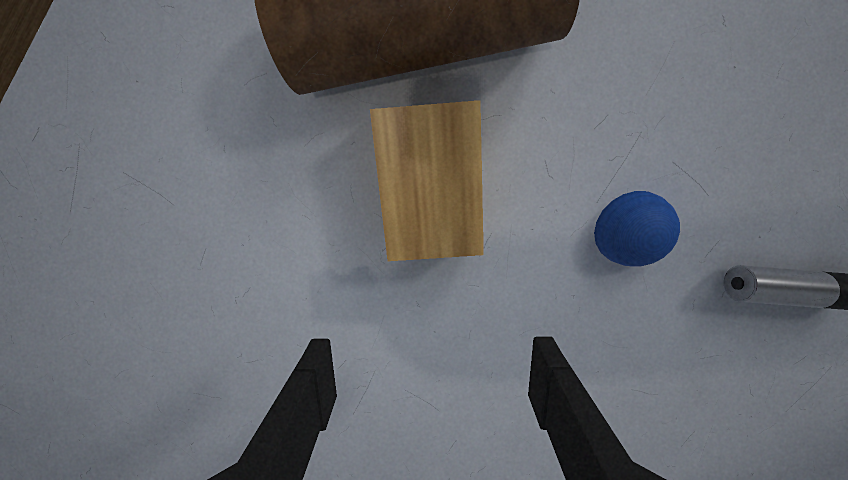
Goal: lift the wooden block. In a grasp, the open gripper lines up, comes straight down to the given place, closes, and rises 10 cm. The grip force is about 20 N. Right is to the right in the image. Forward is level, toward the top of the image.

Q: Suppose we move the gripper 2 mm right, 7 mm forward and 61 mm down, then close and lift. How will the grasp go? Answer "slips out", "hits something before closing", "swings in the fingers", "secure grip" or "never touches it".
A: never touches it

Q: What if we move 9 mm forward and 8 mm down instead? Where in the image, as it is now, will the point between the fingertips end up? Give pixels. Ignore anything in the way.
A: (431, 332)

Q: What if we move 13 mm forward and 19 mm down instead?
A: (431, 305)

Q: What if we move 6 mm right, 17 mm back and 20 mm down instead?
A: (446, 368)

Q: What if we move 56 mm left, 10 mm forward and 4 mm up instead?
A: (256, 350)

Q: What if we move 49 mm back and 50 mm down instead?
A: (430, 380)

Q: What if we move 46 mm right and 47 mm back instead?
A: (551, 470)
